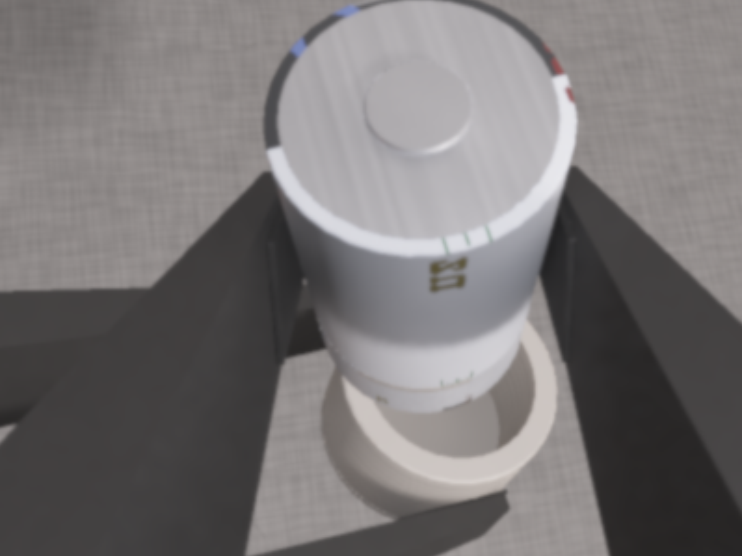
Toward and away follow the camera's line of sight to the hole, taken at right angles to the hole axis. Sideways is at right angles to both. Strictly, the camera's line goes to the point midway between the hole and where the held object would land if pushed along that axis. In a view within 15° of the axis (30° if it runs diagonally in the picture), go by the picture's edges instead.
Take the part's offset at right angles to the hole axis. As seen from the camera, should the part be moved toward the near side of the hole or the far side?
far
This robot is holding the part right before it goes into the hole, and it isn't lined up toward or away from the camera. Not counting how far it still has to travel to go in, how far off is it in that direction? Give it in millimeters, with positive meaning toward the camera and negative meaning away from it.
+12 mm
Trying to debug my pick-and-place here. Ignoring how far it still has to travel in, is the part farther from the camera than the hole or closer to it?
Closer
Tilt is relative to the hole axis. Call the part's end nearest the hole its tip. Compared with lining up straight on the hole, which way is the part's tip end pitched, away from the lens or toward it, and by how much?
Away from the lens, 14.6°
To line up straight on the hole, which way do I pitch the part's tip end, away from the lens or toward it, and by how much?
Toward the lens, 14.6°
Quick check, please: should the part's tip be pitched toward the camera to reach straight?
Yes
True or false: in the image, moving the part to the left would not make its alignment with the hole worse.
False
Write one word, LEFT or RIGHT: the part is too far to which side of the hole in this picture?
LEFT
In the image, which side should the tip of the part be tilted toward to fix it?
Left
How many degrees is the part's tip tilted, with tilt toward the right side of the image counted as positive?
8.5°
